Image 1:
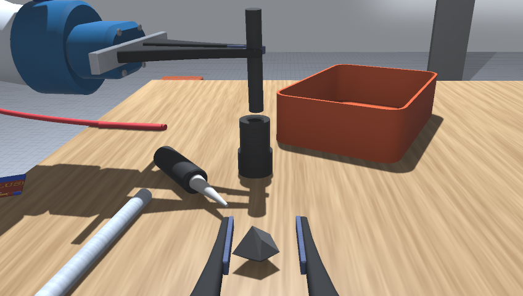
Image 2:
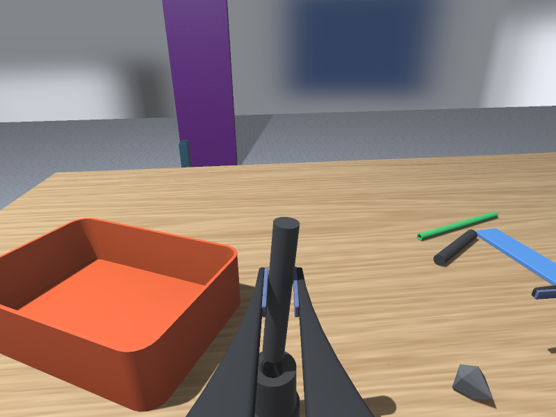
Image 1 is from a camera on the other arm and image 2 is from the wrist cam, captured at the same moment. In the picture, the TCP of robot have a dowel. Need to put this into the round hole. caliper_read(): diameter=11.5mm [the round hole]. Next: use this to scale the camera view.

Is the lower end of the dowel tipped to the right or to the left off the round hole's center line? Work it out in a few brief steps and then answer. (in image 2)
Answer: Lower end at (273, 354)
50 mm back along its center line: (281, 270)
If it were straight, that would be at (271, 270)
The difference has a component of 10.6 px to the right
At about 2.24 px/mm, that's 10.6 / 2.24 = 4.7 mm
Its top leans asin(4.7 / 50) = 5° that way, so its lower end points to the left
Answer: left

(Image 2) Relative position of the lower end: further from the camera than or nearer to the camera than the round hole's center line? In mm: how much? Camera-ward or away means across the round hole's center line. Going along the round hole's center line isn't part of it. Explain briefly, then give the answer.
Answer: Image 2: lower end at (273, 354), round hole at (273, 366)
Image 1: lower end at (256, 110), round hole at (254, 119)
Let g be the gap along the axis, d the offset away from image 2's camera, and s the offset to the right in image 2
s ≈ 0.2 mm
In image 2 it looks 5.9 mm out along the axis: 0.67 g + 0.74 d = 5.9
In image 1 it looks 6.7 mm out along the axis: 0.95 g - 0.04 d - 0.3 s = 6.7
Solving: g = 7.2 mm, d = 1.5 mm
Answer: further, 1.5 mm
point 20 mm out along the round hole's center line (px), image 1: (254, 93)
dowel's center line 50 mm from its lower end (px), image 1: (254, 44)
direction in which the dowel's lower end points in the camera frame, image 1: [0.02, 0.89, 0.45]
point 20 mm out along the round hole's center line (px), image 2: (272, 336)
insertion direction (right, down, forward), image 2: [0.01, 0.91, 0.41]
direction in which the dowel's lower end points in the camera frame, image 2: [-0.08, 0.91, 0.41]
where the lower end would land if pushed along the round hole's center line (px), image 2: (273, 364)
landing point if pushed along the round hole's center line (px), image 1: (256, 119)

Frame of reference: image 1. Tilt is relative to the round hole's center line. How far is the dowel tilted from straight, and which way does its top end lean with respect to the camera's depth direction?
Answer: 5 degrees, top end toward the camera

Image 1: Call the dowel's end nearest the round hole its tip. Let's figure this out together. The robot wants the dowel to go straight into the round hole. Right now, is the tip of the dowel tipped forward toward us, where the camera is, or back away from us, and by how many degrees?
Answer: Back away from us, 5 degrees.
